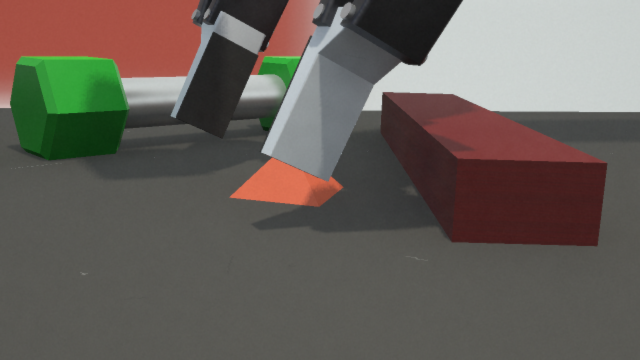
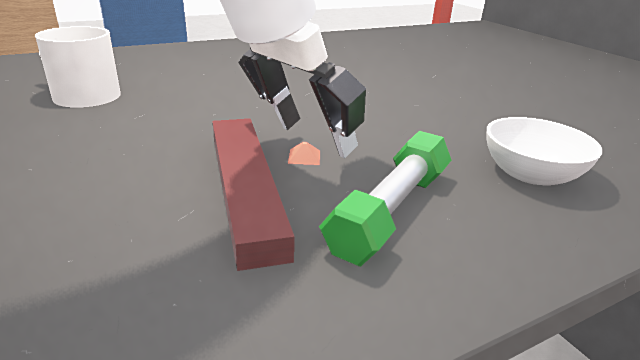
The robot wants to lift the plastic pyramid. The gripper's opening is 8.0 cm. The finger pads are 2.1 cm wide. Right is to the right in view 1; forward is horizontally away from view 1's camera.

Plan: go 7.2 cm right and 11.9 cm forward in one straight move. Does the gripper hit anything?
Yes.
